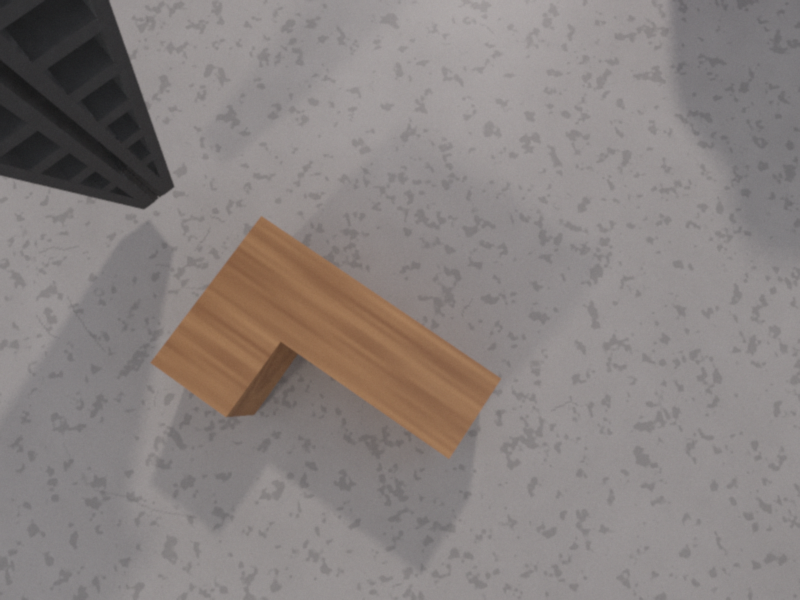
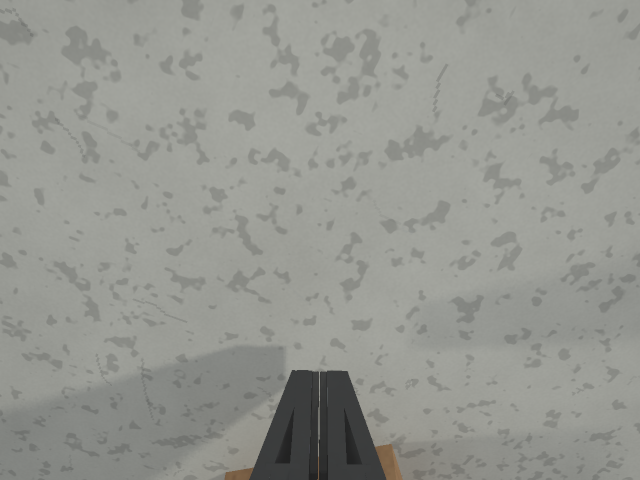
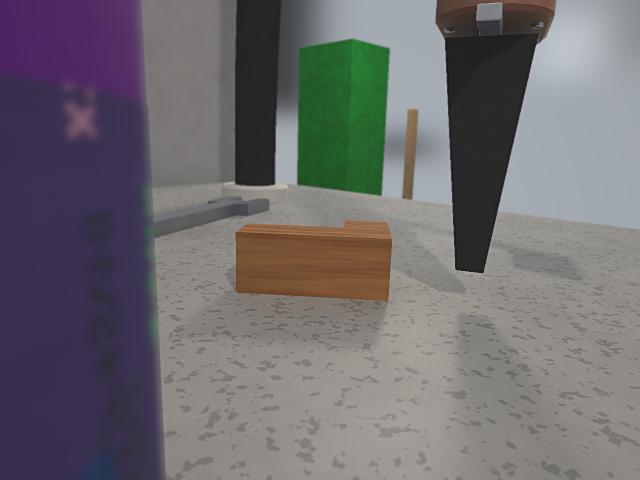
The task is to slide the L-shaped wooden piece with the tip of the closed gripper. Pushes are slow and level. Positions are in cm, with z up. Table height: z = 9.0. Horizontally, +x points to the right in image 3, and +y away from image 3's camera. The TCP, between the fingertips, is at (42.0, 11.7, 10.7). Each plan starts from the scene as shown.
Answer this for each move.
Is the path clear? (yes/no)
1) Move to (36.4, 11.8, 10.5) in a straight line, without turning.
no
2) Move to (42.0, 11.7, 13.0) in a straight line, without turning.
yes
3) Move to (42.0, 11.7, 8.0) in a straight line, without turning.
no
